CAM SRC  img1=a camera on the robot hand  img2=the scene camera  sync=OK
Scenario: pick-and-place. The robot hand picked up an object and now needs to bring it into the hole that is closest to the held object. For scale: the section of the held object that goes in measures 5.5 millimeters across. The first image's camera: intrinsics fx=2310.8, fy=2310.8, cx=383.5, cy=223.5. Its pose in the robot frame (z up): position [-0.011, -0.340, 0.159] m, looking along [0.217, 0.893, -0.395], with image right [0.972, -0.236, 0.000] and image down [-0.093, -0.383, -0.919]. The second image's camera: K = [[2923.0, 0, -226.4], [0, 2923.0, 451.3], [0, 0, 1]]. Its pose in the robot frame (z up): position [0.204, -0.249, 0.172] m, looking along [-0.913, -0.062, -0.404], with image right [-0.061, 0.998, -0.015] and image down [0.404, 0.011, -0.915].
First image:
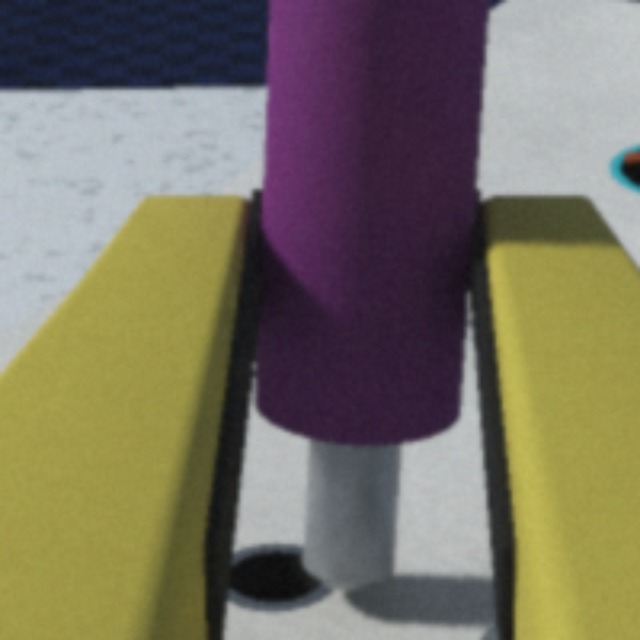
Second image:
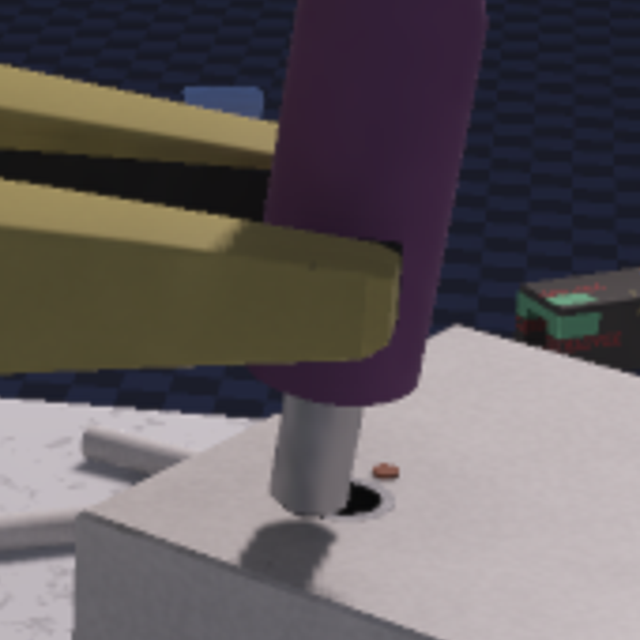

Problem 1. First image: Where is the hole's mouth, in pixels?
(275, 577)
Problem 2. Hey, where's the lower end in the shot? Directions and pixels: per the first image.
(348, 576)
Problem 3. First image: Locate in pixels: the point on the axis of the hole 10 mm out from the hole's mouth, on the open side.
(272, 431)
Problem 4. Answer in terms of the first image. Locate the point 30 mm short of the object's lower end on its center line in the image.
(375, 88)
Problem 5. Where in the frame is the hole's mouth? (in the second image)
(340, 498)
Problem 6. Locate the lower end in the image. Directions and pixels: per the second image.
(306, 504)
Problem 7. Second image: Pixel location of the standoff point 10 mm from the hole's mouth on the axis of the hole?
(349, 369)
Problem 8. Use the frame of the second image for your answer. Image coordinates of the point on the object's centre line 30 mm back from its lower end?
(375, 107)
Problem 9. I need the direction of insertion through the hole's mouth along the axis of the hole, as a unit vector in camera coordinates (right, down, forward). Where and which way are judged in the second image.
[0.01, 0.91, 0.40]
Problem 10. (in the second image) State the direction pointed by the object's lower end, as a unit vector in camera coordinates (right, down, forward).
[-0.06, 0.88, 0.48]
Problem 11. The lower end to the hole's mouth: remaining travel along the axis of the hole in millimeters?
1.3 mm
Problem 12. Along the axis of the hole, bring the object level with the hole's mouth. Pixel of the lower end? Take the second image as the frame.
(305, 521)
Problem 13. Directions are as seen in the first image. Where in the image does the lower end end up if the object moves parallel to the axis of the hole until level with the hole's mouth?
(348, 594)
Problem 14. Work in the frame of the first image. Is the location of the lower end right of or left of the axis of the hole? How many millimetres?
Right, 4.4 mm
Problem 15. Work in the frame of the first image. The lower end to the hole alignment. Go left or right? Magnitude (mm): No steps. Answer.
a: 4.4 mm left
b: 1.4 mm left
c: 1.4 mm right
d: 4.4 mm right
a
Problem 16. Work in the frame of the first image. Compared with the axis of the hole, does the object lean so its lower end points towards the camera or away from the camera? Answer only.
Towards
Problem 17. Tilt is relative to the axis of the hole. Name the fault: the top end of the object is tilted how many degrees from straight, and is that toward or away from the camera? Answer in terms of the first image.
6 degrees away from the camera
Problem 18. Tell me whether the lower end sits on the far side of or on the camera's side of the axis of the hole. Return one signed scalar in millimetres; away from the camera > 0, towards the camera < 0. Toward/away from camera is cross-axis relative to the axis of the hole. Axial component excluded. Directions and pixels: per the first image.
-2.1
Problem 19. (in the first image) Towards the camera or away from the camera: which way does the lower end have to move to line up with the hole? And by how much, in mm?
Away, 2.1 mm
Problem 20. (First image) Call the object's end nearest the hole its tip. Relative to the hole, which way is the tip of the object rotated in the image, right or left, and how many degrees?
Left, 3 degrees
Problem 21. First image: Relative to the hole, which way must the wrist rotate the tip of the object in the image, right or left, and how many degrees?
Right, 3 degrees
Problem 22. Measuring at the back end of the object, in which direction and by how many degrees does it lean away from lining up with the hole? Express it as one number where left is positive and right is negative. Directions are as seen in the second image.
-5°
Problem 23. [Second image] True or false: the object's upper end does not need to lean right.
true
